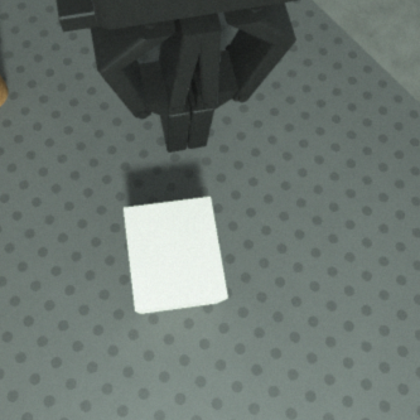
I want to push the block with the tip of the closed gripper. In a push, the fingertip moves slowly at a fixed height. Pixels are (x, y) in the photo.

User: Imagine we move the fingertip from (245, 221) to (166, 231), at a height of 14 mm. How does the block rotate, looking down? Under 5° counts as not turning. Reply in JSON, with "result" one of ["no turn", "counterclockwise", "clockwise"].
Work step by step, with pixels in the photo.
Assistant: In the photo, it goes mostly left.
The center of mass is at (173, 258).
The push's line passes above the center of mass.
Pushing left, above the center of mass, turns it counterclockwise.
Answer: {"result": "counterclockwise"}
